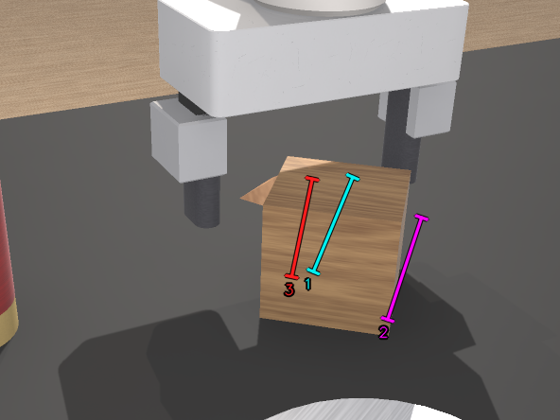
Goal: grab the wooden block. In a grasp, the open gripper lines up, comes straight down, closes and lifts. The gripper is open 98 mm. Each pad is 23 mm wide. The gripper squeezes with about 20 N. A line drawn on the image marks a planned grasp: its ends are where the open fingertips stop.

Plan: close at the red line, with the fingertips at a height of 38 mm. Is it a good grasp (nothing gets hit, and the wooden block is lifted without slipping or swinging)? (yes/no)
yes
